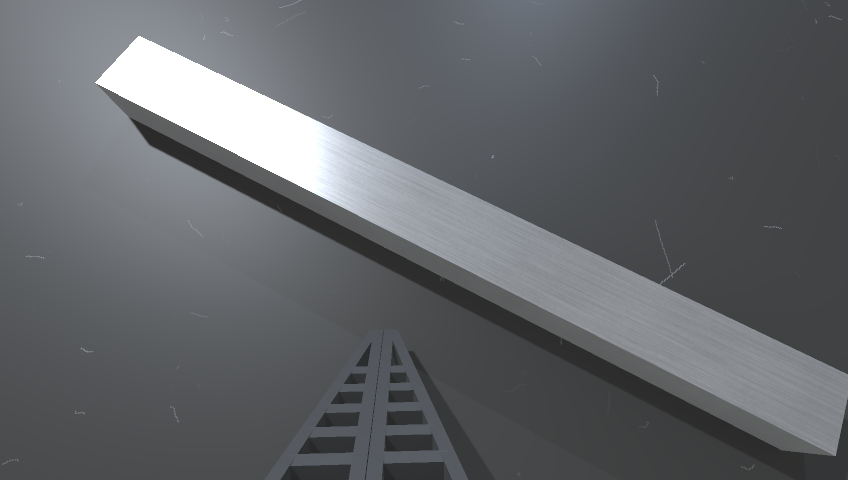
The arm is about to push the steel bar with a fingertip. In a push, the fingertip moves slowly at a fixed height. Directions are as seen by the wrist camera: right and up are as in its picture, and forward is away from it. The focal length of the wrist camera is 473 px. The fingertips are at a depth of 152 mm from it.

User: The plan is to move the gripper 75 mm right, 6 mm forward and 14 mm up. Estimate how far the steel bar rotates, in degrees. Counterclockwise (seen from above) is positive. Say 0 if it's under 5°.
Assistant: 9
